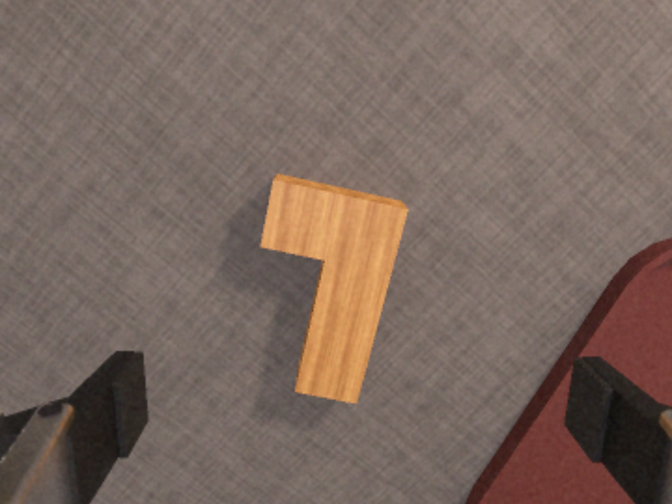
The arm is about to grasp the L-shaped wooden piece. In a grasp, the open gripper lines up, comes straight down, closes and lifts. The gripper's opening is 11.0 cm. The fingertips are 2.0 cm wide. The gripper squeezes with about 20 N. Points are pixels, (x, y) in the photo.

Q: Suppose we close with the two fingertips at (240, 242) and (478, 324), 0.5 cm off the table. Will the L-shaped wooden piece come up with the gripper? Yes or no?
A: Yes
